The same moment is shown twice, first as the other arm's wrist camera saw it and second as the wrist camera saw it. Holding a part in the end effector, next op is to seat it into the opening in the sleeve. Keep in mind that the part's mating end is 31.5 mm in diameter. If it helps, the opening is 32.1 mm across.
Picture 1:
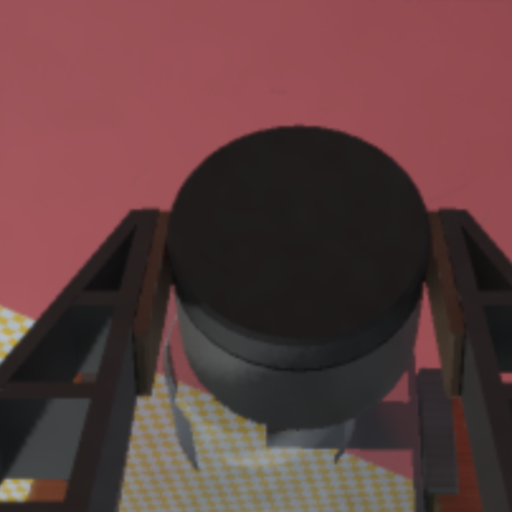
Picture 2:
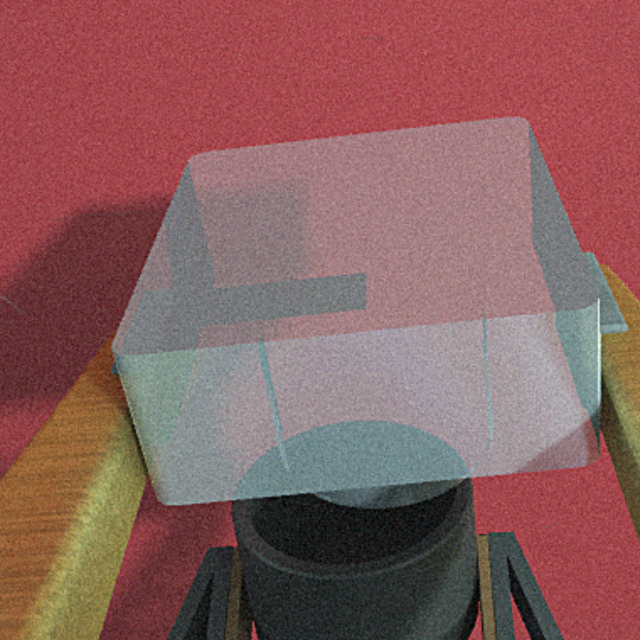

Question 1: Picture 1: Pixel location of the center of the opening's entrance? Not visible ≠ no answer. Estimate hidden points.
[298, 314]
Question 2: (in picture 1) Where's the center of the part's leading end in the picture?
[260, 344]
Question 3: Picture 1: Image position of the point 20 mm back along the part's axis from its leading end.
[265, 407]
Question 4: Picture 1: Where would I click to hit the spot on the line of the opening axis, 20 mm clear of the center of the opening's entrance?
[298, 378]
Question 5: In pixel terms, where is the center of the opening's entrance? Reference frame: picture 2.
[351, 489]
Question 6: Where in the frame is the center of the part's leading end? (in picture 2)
[386, 438]
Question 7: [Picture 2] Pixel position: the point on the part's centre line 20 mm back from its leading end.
[370, 324]
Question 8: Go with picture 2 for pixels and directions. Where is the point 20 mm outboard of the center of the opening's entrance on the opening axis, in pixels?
[336, 379]
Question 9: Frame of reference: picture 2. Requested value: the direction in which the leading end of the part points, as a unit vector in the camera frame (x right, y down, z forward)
[0.12, 0.86, 0.50]
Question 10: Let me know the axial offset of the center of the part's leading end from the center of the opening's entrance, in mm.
9
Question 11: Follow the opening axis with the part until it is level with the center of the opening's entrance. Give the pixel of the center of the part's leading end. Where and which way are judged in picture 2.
[391, 487]
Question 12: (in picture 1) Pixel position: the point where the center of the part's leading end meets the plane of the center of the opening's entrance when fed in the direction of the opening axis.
[259, 314]
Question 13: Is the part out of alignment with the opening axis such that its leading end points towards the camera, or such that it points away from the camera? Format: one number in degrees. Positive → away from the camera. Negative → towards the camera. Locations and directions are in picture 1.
2
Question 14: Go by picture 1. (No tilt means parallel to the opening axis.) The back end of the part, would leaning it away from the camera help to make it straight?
Yes
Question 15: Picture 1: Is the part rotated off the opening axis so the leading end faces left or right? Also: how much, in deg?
1° left
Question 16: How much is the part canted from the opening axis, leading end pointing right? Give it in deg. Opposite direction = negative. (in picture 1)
-1
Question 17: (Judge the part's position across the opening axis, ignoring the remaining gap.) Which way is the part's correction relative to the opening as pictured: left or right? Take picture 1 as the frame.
Right
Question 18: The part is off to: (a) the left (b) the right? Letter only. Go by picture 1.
a
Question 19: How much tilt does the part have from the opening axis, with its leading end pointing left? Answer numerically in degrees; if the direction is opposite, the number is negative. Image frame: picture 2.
-1
